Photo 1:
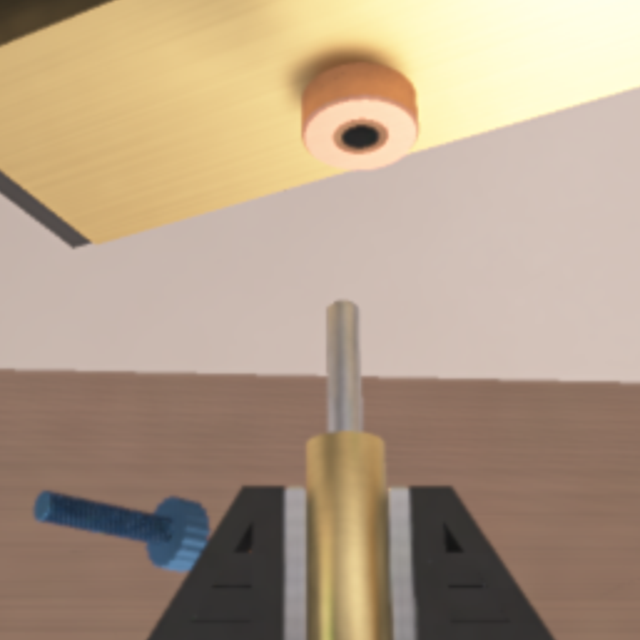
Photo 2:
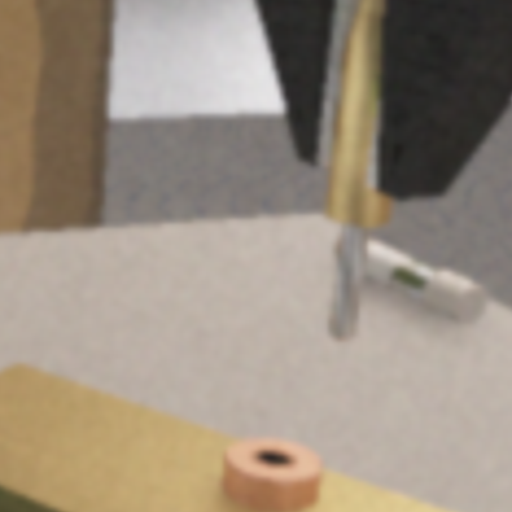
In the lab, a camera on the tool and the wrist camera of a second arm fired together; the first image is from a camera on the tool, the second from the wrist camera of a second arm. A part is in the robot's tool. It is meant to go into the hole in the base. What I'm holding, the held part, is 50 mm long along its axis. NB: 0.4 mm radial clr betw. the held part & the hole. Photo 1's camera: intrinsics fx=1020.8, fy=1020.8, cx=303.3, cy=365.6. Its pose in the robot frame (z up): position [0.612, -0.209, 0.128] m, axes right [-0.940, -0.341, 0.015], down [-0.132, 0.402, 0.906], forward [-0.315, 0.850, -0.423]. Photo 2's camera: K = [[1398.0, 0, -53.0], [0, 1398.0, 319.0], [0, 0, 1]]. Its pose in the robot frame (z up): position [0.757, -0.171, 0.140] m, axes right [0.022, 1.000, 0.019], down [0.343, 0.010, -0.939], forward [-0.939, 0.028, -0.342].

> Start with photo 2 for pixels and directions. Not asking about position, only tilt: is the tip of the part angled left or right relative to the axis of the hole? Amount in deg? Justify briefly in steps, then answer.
Tip at x=341, y=337
30 mm back along its center line: x=368, y=133
If it were straight, that would be at x=366, y=132
The difference has a component of 2.0 px right
At about 7.61 px/mm, that's 2.0 / 7.61 = 0.3 mm
Its back end leans asin(0.3 / 30) = 1° that way, so its tip points left
=> 1 degree left
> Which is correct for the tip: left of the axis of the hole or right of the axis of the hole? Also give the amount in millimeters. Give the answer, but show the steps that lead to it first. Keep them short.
Tip at x=341, y=337, hole at x=273, y=458
Gap along the axis ≈ 19.2 mm
Pushed straight in, it lands at x=326, y=458
Its miss has a component of 52.3 px right
Scale that way ≈ 6.95 px/mm
Offset = 52.3 / 6.95 = 7.5 mm
=> 7.5 mm right
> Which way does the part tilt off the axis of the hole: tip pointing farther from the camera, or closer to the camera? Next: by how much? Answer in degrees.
1 degree farther
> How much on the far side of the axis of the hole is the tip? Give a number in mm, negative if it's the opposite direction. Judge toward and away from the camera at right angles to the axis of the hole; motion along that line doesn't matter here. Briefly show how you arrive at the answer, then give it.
Photo 2: tip at x=341, y=337, hole at x=273, y=458
Photo 1: tip at x=342, y=305, hole at x=360, y=136
Let g be the gap along the axis, d the offset away from photo 2's camera, and s the offset to the right in photo 2
s ≈ 7.5 mm
In photo 2 it looks 18.5 mm out along the axis: 0.91 g + 0.42 d - 0.01 s = 18.5
In photo 1 it looks -3.1 mm across the axis (right is positive): 0.74 d - 0.67 s = -3.1
Solving: g = 19.2 mm, d = 2.6 mm
=> 2.6
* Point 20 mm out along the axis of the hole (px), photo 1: x=367, y=279
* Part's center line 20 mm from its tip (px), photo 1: x=345, y=462
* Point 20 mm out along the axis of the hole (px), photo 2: x=287, y=332
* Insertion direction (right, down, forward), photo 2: [-0.02, 0.94, 0.34]
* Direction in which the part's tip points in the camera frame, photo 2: [-0.02, 0.93, 0.36]
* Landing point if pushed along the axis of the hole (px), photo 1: x=338, y=173
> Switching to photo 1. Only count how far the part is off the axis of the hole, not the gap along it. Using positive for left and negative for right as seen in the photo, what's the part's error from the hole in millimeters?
+3.0 mm
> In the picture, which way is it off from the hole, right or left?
left
